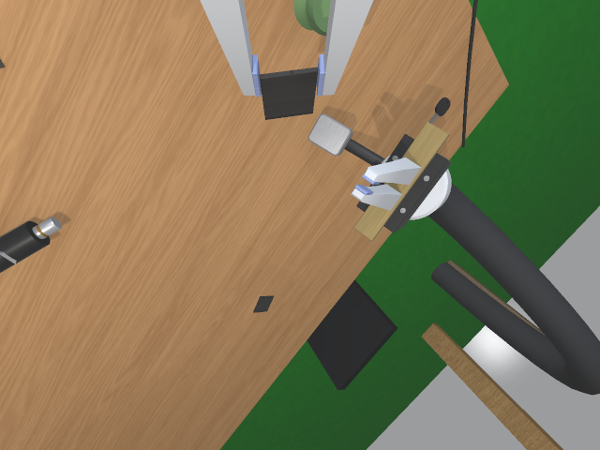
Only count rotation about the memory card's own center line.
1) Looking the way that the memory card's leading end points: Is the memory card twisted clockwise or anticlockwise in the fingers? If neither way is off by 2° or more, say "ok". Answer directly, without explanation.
Anticlockwise
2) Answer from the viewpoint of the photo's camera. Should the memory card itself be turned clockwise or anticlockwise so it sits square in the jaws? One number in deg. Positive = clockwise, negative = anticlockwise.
8
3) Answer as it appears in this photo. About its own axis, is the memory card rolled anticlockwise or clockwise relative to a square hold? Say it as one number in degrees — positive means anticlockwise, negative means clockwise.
8
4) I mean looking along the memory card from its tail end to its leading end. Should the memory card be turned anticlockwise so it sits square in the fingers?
No
